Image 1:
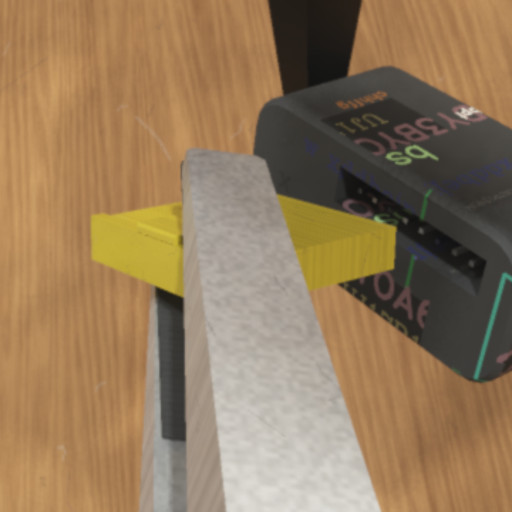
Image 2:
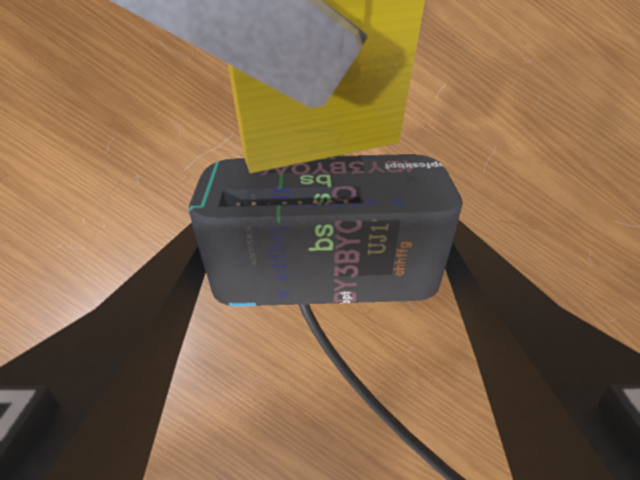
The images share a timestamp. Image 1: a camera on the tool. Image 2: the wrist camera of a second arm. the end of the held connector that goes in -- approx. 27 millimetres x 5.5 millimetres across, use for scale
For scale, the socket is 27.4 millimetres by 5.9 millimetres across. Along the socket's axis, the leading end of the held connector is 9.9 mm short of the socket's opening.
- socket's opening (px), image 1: (405, 228)
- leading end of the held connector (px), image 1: (321, 225)
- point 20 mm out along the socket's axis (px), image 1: (292, 272)
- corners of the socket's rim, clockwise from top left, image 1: (339, 165), (486, 260), (477, 298), (334, 200)
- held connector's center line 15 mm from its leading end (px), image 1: (235, 244)
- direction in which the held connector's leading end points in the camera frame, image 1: [0.82, -0.18, 0.54]
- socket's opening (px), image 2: (291, 196)
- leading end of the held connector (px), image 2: (322, 149)
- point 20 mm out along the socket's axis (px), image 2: (284, 91)
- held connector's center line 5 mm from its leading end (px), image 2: (322, 124)
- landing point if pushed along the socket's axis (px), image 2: (323, 196)
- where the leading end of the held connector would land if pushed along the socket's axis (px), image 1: (374, 205)
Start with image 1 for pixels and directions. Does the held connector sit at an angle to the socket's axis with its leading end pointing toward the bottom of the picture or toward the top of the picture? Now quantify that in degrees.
6 degrees down
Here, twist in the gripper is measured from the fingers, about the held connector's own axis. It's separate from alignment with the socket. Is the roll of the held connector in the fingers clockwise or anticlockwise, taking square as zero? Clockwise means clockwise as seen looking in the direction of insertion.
anticlockwise
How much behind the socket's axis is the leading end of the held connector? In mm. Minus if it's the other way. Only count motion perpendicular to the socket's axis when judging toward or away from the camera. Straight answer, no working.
4.1
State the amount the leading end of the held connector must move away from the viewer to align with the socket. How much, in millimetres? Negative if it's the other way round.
-4.1
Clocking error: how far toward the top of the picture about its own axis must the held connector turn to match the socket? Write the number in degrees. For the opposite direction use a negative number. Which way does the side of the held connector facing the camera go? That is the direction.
-17
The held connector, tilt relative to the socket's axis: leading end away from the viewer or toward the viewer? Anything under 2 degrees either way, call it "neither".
away
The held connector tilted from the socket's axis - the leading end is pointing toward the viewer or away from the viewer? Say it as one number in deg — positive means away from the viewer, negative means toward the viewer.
5
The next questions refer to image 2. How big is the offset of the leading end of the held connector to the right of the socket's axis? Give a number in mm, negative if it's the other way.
6.0
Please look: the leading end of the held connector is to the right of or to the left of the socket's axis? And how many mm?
6.0 mm right
